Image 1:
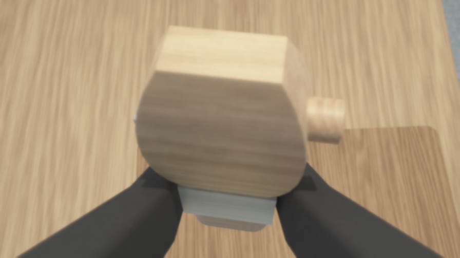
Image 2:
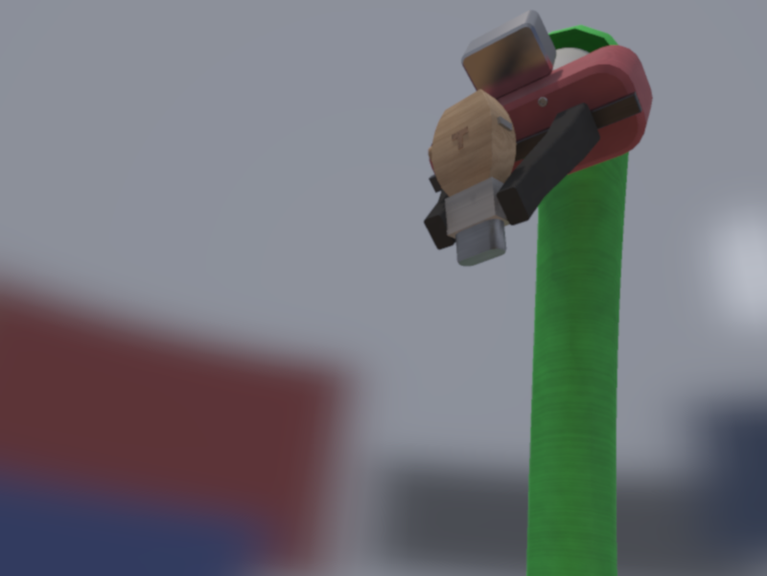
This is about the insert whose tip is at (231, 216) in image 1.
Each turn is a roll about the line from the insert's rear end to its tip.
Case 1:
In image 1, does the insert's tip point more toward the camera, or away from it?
away

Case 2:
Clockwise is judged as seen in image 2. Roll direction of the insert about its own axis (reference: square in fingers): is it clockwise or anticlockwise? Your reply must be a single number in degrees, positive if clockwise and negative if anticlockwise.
-8.9

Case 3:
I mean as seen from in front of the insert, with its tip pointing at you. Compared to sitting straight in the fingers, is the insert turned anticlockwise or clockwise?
anticlockwise

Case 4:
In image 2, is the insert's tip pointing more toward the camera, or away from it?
toward
